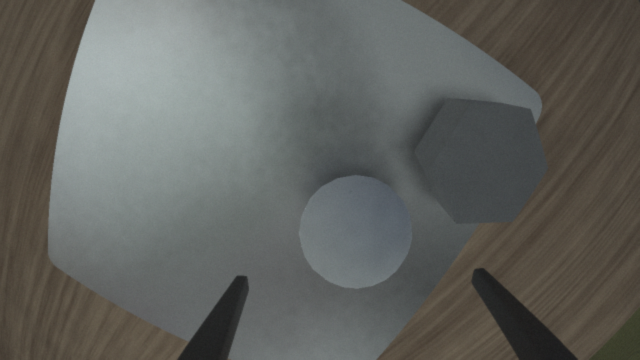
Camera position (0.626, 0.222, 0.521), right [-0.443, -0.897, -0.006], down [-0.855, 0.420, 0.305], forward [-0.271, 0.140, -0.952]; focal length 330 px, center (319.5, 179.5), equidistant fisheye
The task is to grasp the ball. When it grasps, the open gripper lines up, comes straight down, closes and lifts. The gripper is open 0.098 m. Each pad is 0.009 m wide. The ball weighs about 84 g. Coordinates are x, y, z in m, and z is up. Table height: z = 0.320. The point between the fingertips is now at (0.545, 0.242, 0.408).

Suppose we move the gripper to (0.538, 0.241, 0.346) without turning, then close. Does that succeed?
Yes

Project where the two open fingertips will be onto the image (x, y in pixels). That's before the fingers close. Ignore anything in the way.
(276, 229) and (437, 226)

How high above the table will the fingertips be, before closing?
0.026 m
